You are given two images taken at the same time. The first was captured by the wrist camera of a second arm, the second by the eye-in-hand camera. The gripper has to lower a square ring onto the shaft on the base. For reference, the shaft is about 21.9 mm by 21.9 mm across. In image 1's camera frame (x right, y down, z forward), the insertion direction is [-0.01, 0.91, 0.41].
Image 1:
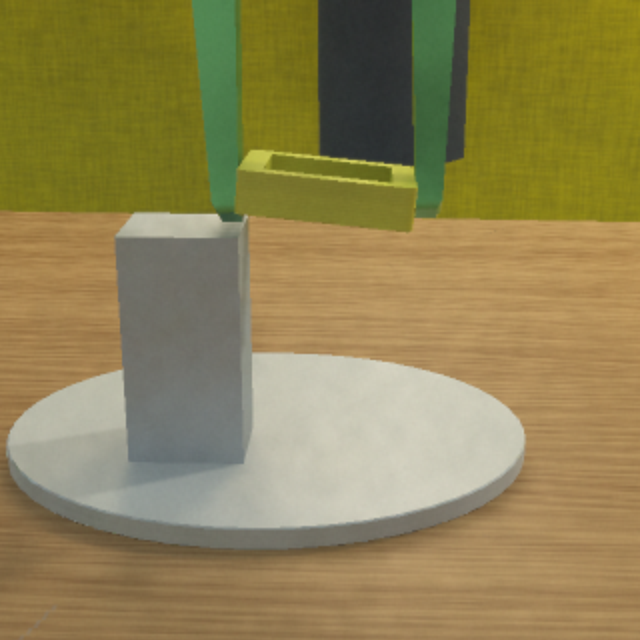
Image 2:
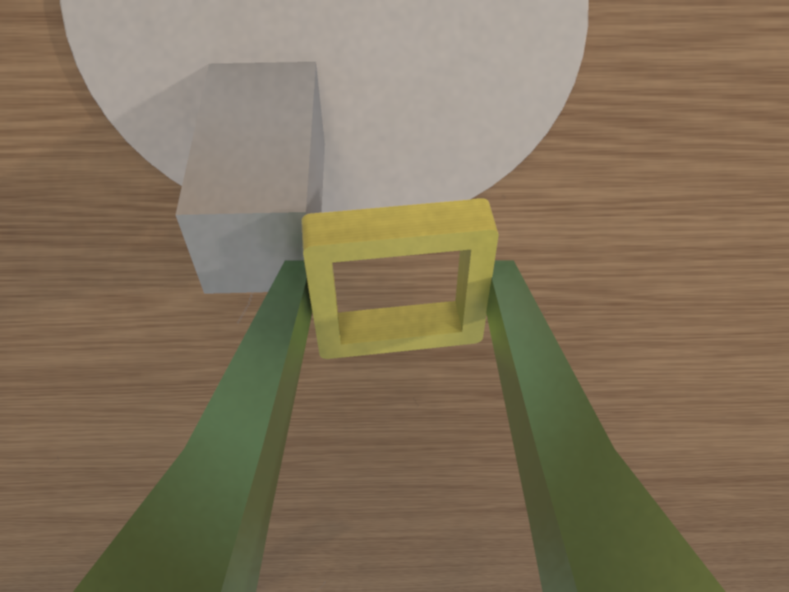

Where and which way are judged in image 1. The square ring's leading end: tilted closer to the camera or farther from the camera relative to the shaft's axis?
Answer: closer

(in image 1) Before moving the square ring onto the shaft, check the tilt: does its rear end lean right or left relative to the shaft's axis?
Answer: right

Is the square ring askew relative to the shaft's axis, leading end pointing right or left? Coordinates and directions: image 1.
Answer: left

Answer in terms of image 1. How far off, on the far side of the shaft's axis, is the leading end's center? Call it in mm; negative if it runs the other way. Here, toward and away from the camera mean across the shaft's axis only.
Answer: -2.8
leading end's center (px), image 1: (326, 210)
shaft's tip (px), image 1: (184, 225)
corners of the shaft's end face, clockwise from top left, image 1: (134, 213), (248, 214), (238, 238), (114, 236)
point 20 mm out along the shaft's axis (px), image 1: (179, 111)
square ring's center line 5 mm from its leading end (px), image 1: (328, 182)
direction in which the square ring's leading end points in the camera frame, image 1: [-0.10, 0.92, 0.38]
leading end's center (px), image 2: (396, 267)
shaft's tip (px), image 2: (251, 255)
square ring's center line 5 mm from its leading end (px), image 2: (400, 288)
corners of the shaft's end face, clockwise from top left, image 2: (175, 214), (305, 211), (317, 290), (204, 293)
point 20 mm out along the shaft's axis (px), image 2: (239, 348)
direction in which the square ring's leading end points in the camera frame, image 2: [-0.12, -0.77, 0.63]
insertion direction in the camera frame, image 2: [-0.03, -0.79, 0.61]
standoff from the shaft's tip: 3.2 mm
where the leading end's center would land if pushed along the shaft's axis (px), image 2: (396, 254)
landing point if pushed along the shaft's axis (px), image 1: (326, 227)

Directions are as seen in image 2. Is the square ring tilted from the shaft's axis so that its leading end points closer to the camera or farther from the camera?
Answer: farther

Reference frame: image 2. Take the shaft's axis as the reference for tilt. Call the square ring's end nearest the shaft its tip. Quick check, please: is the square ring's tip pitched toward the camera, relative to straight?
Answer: No
